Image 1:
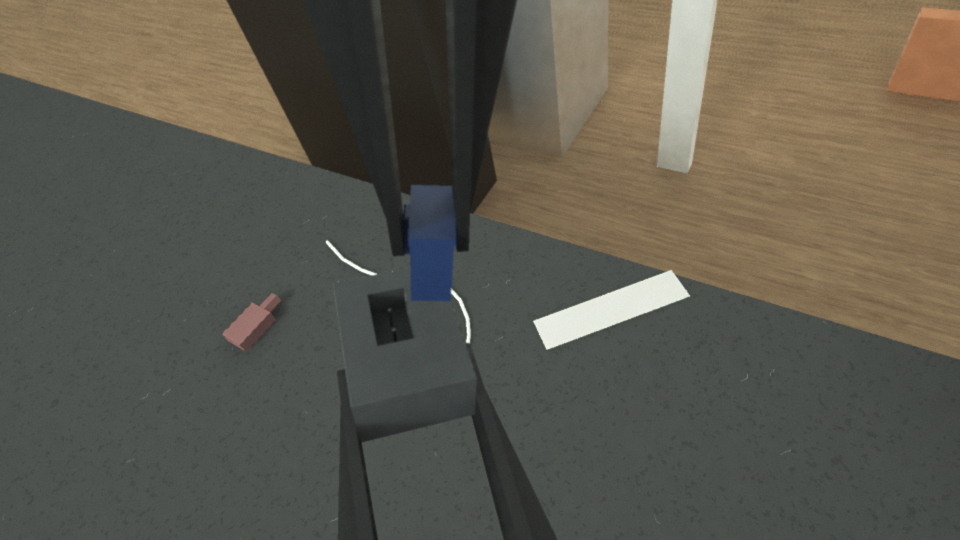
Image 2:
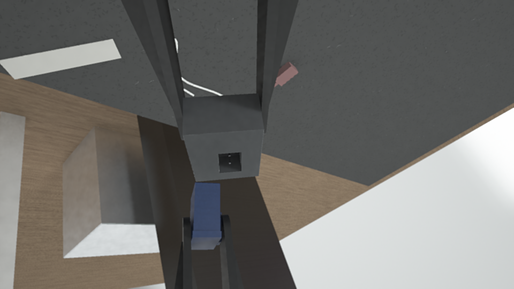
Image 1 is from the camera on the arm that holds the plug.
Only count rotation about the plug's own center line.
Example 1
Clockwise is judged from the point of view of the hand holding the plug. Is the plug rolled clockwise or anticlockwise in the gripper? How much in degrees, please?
Clockwise, 3 degrees
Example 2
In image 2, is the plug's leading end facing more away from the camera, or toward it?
Away
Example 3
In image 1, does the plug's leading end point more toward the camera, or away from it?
Away
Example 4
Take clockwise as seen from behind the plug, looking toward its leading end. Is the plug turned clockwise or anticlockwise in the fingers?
Clockwise
